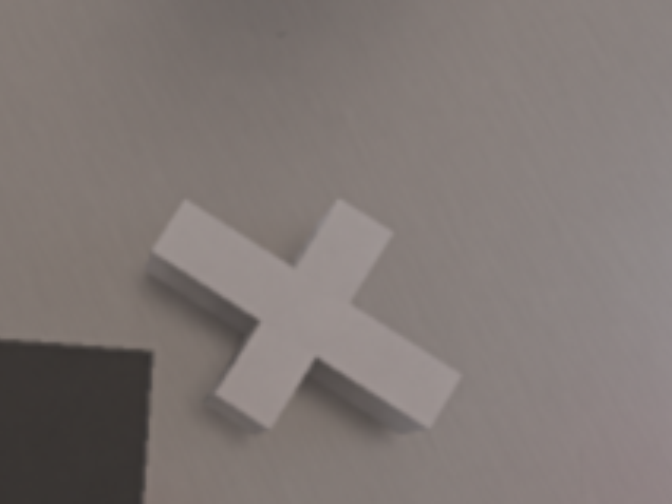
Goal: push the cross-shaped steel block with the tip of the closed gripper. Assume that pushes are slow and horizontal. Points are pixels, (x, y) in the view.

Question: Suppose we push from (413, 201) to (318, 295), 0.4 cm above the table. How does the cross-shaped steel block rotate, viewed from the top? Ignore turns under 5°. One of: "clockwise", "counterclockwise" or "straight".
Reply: straight
